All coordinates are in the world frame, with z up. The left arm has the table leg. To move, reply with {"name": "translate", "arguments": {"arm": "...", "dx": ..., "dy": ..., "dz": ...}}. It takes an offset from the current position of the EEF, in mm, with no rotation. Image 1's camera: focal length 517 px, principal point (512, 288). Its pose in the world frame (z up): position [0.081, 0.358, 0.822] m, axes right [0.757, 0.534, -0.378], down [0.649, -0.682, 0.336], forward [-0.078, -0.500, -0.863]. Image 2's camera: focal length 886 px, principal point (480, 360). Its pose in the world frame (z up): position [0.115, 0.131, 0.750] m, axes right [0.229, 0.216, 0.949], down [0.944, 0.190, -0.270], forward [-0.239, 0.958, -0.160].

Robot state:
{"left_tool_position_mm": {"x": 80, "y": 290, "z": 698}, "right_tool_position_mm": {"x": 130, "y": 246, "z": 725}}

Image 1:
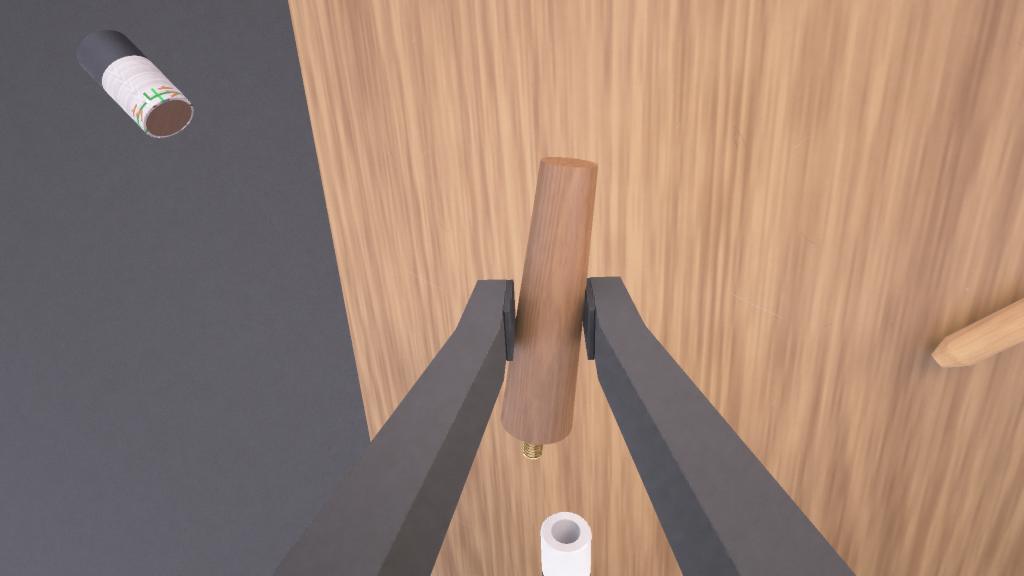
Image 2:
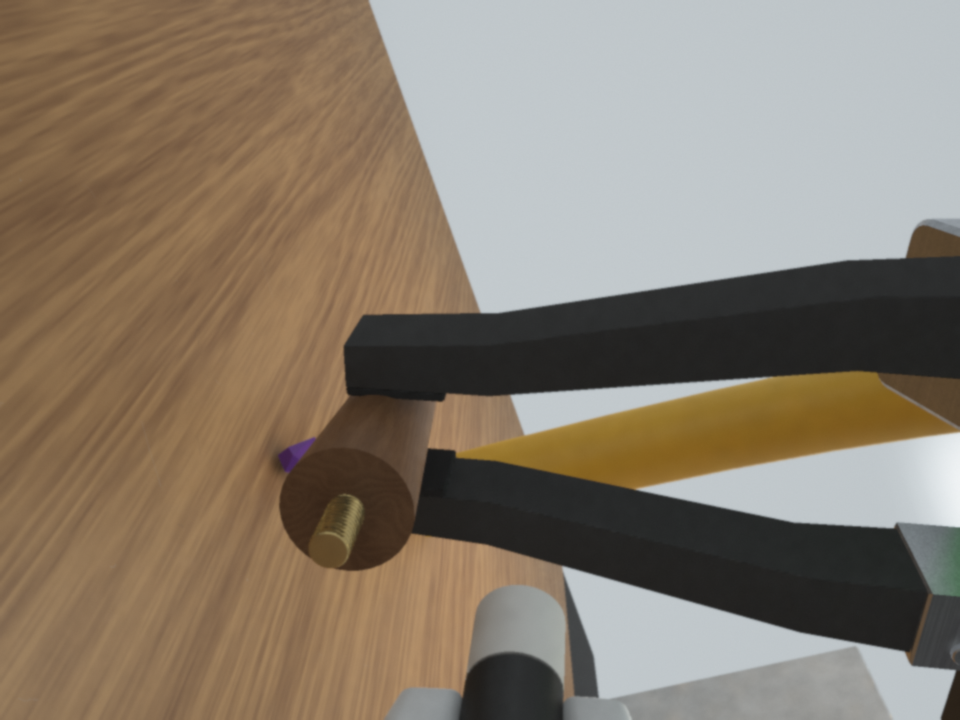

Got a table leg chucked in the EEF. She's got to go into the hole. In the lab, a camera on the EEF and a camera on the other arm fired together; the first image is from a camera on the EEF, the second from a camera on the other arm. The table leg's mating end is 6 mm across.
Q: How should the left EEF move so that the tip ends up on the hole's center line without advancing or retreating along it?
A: {"name": "translate", "arguments": {"arm": "left", "dx": 15, "dy": 9, "dz": 23}}
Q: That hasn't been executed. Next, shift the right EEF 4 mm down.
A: {"name": "translate", "arguments": {"arm": "right", "dx": 0, "dy": 0, "dz": -4}}
